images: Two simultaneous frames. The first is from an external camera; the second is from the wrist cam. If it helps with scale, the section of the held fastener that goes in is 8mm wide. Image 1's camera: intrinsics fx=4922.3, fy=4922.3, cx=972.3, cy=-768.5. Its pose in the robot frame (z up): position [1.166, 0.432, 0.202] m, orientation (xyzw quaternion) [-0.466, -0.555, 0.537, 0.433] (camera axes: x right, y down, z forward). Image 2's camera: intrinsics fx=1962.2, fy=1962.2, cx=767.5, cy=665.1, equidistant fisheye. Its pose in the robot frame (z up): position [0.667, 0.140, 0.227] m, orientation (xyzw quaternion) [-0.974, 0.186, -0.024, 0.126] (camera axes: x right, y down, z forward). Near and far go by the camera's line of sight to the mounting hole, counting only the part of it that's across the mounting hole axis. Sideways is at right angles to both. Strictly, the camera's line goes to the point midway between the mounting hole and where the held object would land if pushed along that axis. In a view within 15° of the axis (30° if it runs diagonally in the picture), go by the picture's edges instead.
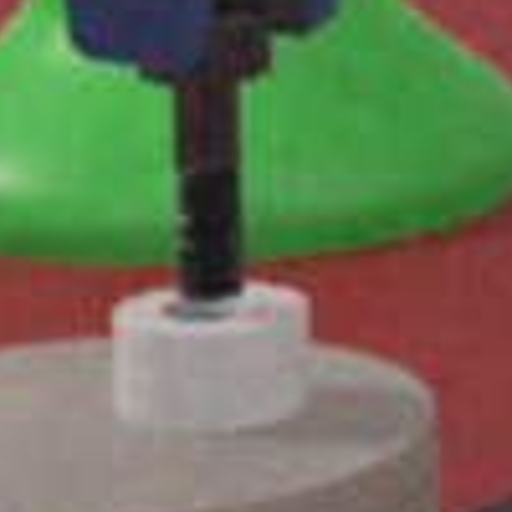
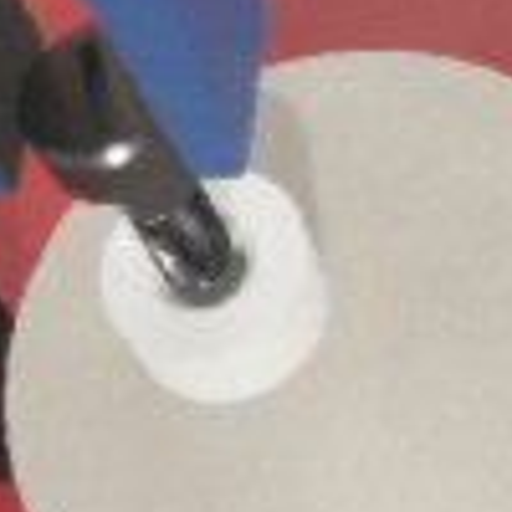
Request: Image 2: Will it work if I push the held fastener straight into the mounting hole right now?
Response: Yes. It's lined up and straight, so guide it straight in.
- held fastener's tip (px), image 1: [211, 293]
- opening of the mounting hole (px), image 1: [210, 308]
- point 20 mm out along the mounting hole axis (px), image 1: [205, 132]
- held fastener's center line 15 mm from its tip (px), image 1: [207, 161]
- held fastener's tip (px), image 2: [196, 254]
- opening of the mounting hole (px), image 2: [202, 261]
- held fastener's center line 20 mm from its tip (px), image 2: [138, 157]
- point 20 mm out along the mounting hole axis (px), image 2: [146, 165]
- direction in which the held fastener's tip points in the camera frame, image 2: [0.00, 0.25, 0.97]
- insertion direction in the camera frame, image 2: [0.00, 0.25, 0.97]
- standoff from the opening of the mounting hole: 1.7 mm
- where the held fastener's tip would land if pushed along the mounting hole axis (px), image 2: [200, 262]
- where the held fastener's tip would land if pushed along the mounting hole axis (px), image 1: [211, 308]
